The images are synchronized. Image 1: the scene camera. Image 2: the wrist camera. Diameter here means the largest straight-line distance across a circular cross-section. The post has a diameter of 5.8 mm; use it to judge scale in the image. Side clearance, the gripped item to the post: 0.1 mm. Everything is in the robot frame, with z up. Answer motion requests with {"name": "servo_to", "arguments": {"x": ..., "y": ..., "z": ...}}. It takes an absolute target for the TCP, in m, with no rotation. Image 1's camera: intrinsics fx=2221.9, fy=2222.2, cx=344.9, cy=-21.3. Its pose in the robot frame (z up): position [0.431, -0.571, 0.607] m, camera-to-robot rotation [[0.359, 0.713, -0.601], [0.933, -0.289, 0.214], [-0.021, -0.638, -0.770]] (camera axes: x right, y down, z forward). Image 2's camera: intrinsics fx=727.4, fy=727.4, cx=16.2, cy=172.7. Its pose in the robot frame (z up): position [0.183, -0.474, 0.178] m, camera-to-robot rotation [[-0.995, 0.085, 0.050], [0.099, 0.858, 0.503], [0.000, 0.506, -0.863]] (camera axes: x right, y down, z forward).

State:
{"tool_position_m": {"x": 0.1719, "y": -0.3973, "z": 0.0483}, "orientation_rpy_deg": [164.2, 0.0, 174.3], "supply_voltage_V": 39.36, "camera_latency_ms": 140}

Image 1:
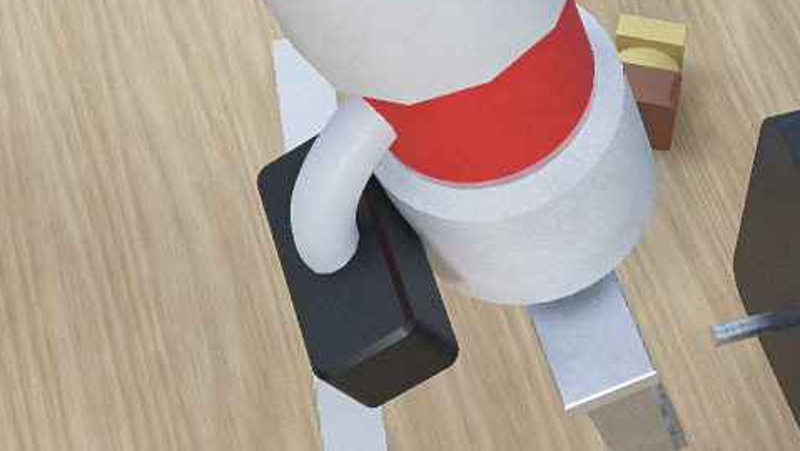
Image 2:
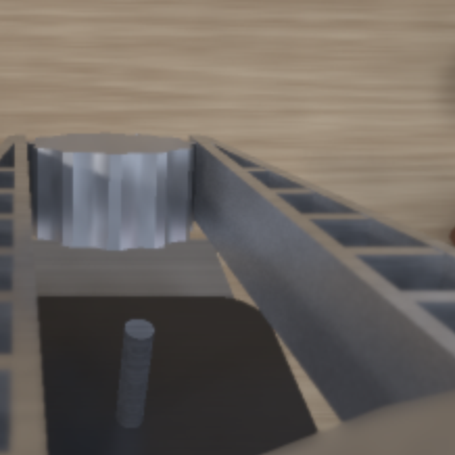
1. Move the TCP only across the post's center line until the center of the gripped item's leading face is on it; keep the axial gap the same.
{"name": "servo_to", "arguments": {"x": 0.1660, "y": -0.3967, "z": 0.0601}}
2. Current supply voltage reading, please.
39.36 V
